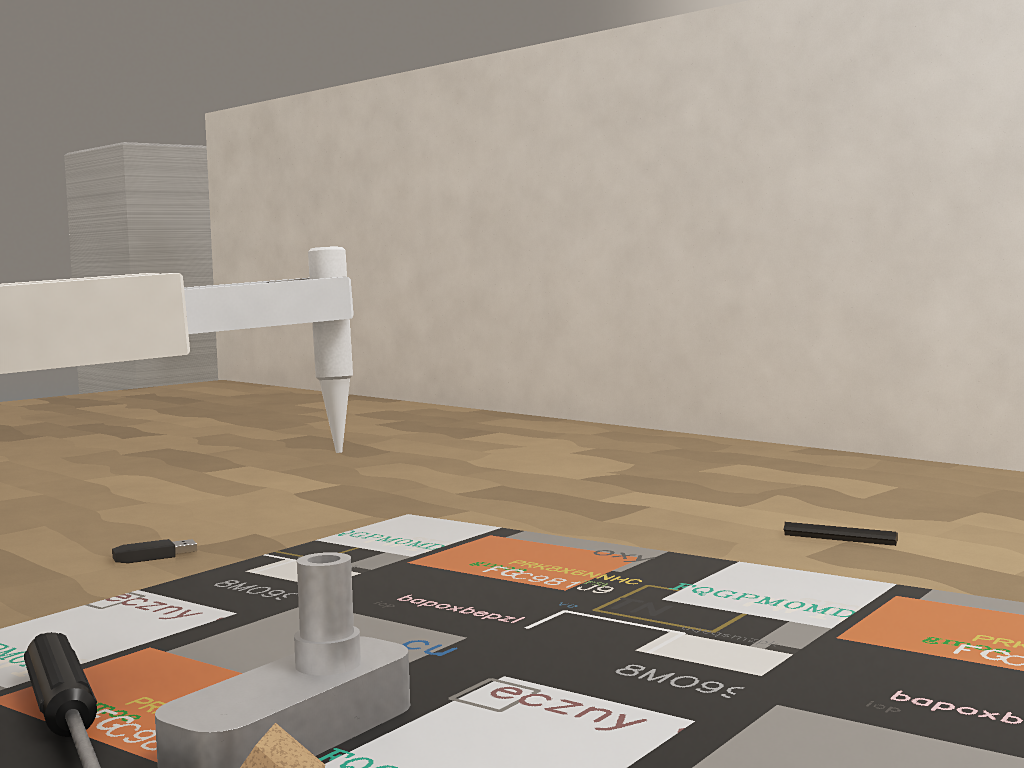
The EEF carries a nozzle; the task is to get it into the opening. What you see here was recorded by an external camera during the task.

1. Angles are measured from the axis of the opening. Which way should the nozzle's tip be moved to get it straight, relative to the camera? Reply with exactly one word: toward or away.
away
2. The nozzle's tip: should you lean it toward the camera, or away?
away
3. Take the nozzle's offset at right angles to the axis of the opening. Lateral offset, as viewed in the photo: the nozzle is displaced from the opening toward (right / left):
Right
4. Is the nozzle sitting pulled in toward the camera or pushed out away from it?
Pushed out away from the camera, 2.7 mm.
